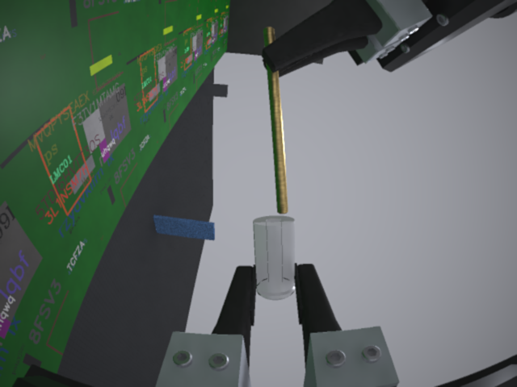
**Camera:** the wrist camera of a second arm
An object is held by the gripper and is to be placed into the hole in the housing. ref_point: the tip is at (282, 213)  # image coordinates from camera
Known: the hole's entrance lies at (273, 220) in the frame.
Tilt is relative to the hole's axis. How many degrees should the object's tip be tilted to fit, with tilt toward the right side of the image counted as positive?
-2°

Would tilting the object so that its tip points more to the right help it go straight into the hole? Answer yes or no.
no

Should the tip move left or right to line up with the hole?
Left
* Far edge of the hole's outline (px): (273, 218)
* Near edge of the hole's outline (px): (273, 222)
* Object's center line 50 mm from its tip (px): (272, 76)
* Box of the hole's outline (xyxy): [266, 218, 281, 222]
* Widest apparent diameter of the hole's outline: 15 px
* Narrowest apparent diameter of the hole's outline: 4 px
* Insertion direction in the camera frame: [0.04, 0.99, 0.15]
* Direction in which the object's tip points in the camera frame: [0.07, 0.99, 0.15]
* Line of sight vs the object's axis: 77°
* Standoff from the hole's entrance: 2.8 mm
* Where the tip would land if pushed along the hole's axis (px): (282, 220)
